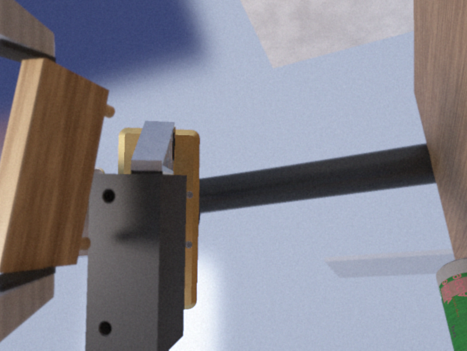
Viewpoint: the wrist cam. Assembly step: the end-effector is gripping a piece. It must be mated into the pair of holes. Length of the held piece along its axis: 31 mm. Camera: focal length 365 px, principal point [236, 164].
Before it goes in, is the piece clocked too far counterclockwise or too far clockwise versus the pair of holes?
clockwise
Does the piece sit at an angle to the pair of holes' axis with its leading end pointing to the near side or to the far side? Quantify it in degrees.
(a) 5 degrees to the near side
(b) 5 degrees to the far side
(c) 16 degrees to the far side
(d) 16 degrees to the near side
a
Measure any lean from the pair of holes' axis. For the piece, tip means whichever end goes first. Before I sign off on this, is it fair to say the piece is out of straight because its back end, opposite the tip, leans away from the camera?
Yes
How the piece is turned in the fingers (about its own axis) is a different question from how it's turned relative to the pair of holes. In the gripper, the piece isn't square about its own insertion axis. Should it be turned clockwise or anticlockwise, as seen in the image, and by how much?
anticlockwise, 5°
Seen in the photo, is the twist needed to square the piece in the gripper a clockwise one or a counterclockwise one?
It's a counterclockwise twist.
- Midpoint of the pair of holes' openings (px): [107, 261]
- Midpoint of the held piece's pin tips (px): [99, 176]
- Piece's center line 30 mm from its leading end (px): [14, 160]
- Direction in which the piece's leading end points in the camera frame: [0.37, 0.16, 0.91]
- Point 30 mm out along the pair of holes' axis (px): [33, 287]
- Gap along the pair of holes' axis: 2.8 mm
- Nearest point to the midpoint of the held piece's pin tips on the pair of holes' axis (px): [101, 263]
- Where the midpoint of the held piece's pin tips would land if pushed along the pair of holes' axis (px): [104, 176]
